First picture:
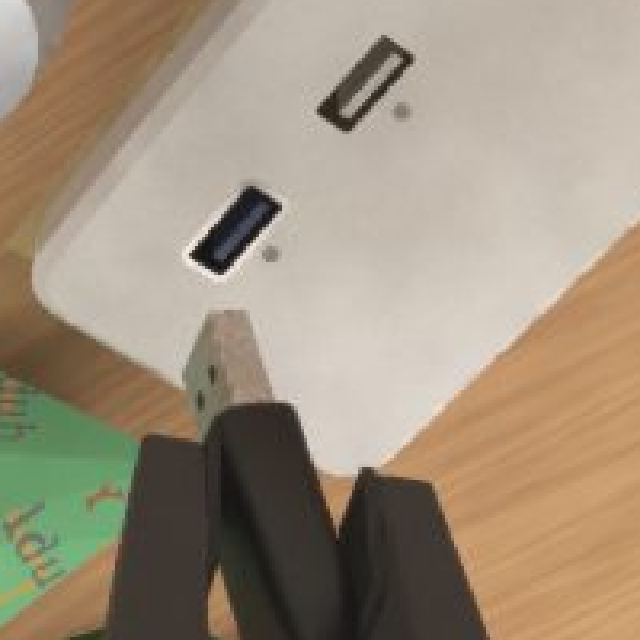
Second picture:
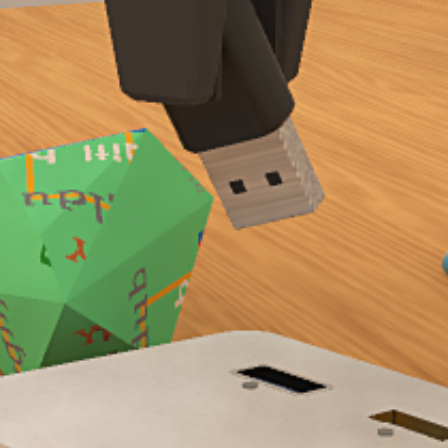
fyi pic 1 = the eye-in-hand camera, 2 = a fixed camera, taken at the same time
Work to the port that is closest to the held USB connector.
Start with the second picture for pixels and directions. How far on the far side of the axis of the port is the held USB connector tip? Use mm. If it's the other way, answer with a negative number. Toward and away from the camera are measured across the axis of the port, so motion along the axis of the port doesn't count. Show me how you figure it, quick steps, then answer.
The second picture: tip at [280, 213], port at [281, 379]
The first picture: tip at [212, 342], port at [235, 231]
Let g be the gap along the axis, d the offset away from the second picture's camera, and s the offset to the right in the second picture
s ≈ -0.5 mm
In the second picture it looks 21.2 mm out along the axis: 0.96 g + 0.28 d = 21.2
In the first picture it looks -2.2 mm across the axis (right is positive): -0.98 d - 0.2 s = -2.2
Solving: g = 21.4 mm, d = 2.3 mm
Final answer: 2.3
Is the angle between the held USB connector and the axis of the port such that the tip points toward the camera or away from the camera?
away
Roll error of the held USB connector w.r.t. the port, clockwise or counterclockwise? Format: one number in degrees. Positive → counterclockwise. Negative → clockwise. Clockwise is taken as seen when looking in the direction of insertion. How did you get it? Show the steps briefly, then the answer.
Across its tip, its midline runs from [240, 222] to [320, 204]
Matched to the port, that would run from [250, 212] to [311, 214]
So it's rolled about 24° counterclockwise
Final answer: 24
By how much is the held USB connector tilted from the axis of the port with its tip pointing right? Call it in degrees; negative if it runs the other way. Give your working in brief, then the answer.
Tip at [280, 213]
10 mm back along its center line: [248, 144]
If it were straight, that would be at [281, 134]
The difference has a component of 33.4 px left
At about 8.05 px/mm, that's 33.4 / 8.05 = 4.1 mm
Its back end leans asin(4.1 / 10) = 24° that way, so its tip points right
Final answer: 24
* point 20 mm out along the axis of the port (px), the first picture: [233, 327]
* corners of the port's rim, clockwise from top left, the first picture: [250, 183], [284, 206], [221, 277], [186, 256]
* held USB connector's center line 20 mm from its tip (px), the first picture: [262, 503]
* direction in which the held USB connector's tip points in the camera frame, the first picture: [-0.29, -0.85, 0.45]
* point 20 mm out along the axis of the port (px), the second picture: [284, 228]
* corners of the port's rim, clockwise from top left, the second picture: [234, 372], [263, 365], [328, 387], [299, 394]
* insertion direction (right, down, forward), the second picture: [-0.05, 0.94, 0.35]
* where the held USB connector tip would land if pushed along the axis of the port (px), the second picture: [277, 374]
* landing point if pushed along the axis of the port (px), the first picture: [216, 238]
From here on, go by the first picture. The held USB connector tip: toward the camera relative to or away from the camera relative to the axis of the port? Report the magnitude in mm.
1.0 mm away
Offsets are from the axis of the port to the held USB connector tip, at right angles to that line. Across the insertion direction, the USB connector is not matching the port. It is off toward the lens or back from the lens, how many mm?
Back from the lens, 1.0 mm.
